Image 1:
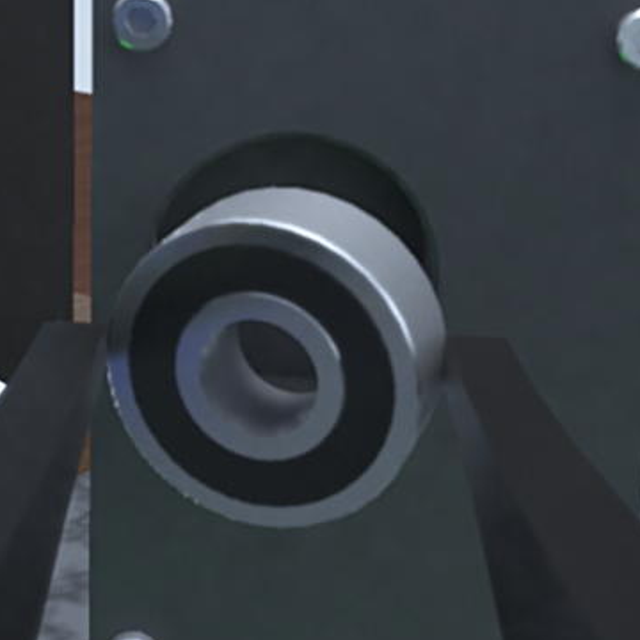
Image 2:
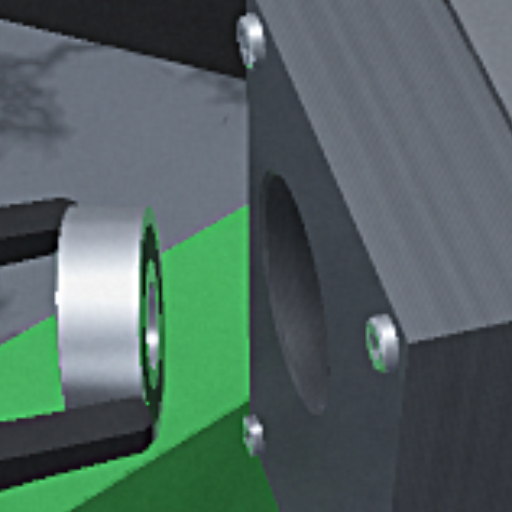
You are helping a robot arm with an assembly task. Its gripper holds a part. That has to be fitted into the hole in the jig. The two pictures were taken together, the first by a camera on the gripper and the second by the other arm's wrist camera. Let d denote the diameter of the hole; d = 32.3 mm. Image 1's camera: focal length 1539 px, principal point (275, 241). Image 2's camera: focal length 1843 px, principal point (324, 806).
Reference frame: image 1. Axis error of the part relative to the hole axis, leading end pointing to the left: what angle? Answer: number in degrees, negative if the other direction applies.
-19
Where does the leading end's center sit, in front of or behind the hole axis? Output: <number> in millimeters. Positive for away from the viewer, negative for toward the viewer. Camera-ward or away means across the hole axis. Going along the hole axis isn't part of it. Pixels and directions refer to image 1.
0.2
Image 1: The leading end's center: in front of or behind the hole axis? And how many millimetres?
behind, 0.2 mm
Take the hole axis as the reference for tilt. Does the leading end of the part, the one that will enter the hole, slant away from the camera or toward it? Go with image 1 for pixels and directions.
toward
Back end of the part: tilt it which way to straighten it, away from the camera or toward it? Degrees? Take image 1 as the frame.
Toward the camera, 2°
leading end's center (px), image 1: (293, 338)
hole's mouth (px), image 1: (291, 277)
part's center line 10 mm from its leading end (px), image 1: (260, 375)
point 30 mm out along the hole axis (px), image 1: (294, 370)
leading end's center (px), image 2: (152, 325)
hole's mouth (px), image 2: (293, 294)
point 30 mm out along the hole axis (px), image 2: (85, 338)
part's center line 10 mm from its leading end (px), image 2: (80, 325)
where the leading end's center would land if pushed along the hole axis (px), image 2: (293, 296)
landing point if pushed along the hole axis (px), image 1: (291, 279)
